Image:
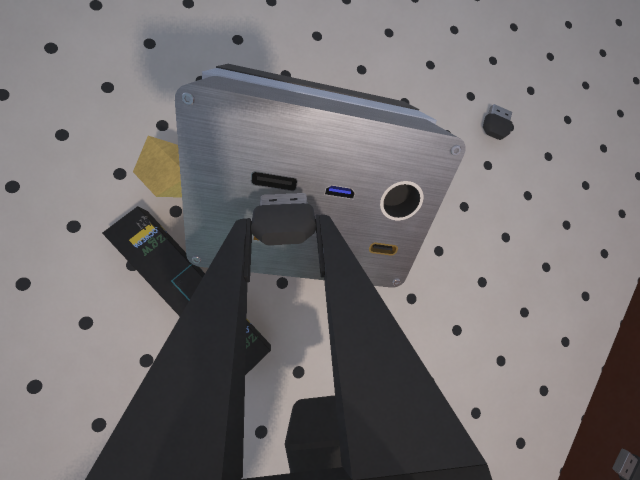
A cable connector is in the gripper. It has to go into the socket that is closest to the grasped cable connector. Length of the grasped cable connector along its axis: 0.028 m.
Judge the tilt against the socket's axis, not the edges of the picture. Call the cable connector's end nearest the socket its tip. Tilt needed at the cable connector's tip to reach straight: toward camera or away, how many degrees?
Away, 6°

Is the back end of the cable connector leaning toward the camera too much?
No

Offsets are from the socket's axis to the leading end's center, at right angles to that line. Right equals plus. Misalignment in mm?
5.6 mm

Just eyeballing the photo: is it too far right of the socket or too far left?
It's too far right.

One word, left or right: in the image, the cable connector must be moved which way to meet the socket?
left

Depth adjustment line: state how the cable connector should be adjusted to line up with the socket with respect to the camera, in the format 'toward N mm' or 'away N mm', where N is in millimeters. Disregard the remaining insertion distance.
toward 3.7 mm

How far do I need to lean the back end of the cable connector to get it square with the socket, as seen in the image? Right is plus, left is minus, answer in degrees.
-4°

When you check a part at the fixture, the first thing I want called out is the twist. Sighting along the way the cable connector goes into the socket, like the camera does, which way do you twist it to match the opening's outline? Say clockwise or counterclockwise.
clockwise

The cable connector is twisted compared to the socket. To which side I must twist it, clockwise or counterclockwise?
Clockwise

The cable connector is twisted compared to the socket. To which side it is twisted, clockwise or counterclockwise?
Counterclockwise
